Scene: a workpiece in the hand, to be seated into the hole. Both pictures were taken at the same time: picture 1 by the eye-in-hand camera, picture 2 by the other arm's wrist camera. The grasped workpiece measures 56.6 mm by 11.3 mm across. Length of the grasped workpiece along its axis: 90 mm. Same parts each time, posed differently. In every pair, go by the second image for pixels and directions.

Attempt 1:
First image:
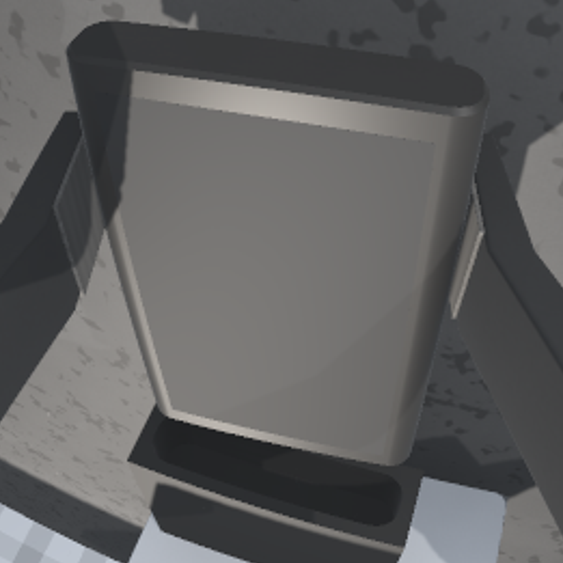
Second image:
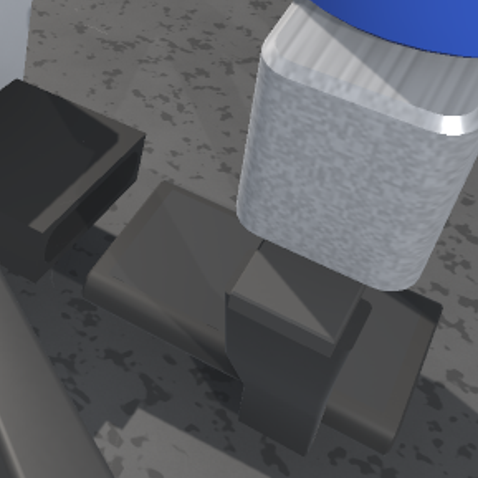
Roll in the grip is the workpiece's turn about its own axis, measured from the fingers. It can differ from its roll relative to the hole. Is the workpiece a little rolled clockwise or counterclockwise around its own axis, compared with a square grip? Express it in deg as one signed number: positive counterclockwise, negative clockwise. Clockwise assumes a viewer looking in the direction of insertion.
-12
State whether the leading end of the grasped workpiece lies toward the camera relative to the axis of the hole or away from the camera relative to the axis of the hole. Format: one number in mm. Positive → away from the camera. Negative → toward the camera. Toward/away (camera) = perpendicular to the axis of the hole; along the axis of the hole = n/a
5
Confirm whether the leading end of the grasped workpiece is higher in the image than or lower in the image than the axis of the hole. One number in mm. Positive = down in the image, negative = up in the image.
5
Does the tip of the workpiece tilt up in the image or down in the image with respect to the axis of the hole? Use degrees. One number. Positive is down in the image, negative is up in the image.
0
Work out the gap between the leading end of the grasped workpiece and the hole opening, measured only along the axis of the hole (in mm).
12 mm

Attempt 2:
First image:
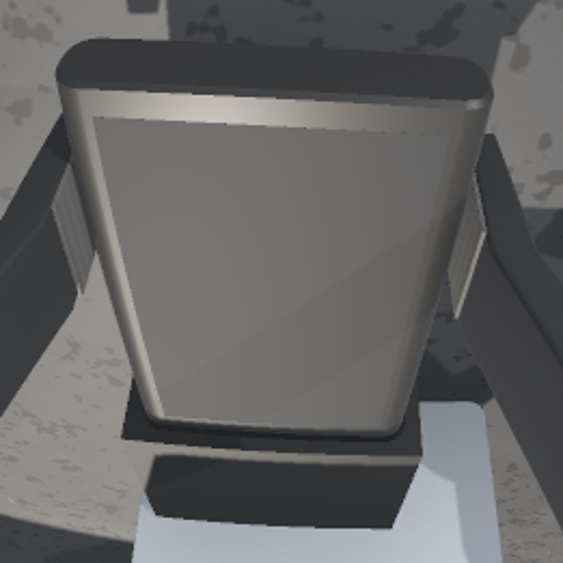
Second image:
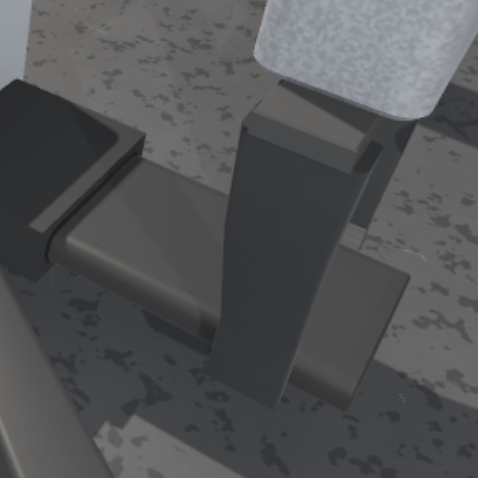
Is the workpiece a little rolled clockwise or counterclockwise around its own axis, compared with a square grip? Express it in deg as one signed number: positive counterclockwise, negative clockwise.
0
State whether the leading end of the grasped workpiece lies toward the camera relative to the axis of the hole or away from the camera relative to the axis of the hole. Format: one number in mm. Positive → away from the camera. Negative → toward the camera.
0
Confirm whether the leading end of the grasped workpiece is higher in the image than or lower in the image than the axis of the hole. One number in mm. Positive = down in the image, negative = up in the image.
0
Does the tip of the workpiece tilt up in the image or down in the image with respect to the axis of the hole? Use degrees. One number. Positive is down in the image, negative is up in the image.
0
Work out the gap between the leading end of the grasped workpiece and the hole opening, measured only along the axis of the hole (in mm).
0 mm
